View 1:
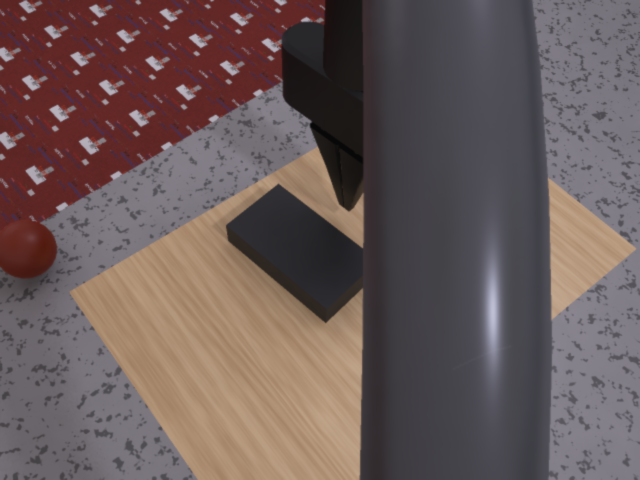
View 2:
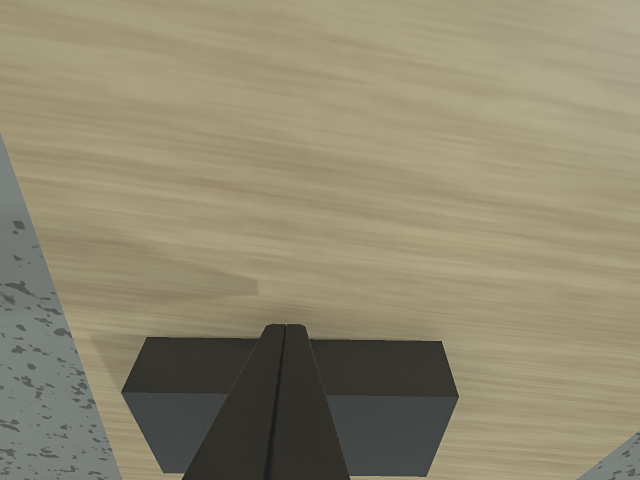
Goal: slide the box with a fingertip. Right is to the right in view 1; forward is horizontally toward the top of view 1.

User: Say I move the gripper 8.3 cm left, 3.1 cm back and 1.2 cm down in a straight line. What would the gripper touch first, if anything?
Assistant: The box
